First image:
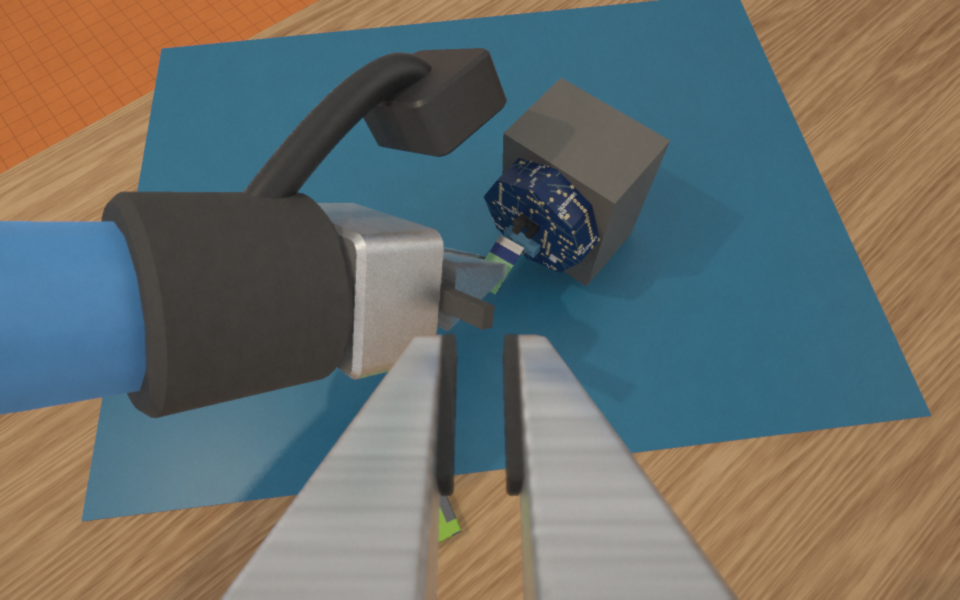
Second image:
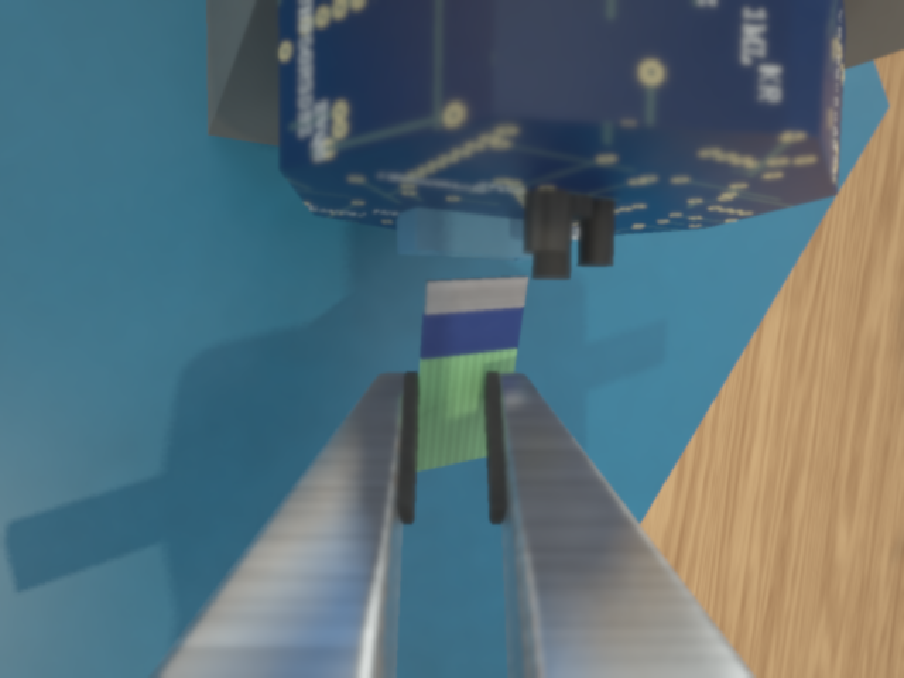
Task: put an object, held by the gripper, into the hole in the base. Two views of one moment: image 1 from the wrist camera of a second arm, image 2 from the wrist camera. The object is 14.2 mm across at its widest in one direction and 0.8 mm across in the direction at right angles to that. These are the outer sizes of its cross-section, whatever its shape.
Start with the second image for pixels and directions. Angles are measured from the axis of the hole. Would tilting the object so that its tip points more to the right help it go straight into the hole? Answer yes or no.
no
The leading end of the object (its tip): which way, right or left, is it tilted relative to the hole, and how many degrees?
Right, 5°
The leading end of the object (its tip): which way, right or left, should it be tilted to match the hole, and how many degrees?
Left, 5°
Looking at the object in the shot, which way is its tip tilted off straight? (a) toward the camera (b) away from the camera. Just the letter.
a
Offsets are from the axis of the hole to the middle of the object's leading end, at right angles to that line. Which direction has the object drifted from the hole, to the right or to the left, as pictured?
It has drifted to the right.
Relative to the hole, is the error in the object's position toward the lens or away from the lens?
Toward the lens
